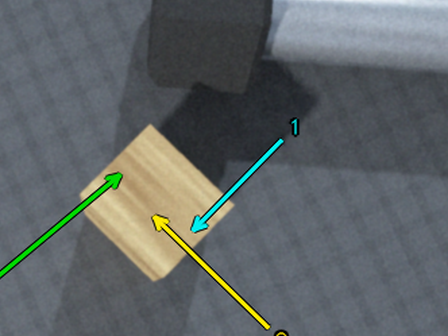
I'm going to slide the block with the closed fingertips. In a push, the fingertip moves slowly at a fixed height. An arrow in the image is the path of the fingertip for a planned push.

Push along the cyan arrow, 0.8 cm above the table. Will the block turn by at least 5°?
Yes
